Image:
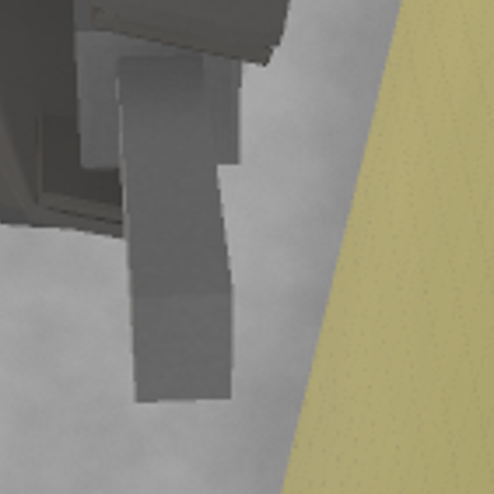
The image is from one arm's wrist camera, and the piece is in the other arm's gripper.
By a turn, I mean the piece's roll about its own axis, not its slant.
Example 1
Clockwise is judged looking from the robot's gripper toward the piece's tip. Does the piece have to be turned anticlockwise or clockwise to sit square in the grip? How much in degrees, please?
Anticlockwise, 16.9°

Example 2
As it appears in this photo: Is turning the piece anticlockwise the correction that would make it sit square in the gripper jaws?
No
